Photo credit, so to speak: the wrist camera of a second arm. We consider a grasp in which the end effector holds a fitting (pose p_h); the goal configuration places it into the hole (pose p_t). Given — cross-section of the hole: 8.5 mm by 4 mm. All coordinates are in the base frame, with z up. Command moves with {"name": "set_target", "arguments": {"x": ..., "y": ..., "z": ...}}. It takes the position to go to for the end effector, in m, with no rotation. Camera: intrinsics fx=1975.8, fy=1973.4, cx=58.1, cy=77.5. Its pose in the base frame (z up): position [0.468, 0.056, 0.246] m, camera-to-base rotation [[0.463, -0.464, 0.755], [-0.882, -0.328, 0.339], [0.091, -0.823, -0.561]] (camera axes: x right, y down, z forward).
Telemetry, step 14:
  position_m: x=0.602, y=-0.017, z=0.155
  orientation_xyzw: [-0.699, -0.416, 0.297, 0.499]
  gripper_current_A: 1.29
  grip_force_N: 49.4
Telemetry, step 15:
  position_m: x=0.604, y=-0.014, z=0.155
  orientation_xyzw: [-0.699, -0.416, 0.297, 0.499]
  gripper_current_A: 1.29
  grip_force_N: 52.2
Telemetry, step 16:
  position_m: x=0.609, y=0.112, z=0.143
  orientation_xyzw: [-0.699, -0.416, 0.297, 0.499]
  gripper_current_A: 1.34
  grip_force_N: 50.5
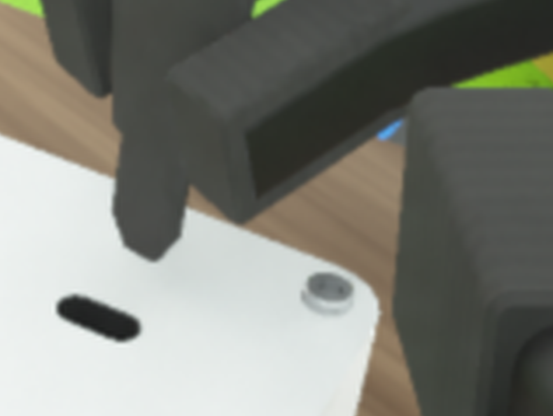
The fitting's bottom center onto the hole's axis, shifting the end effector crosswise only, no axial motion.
{"name": "set_target", "arguments": {"x": 0.600, "y": 0.112, "z": 0.143}}

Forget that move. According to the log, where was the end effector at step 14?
x=0.602, y=-0.017, z=0.155

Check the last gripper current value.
1.34 A

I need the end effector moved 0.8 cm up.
{"name": "set_target", "arguments": {"x": 0.609, "y": 0.112, "z": 0.151}}
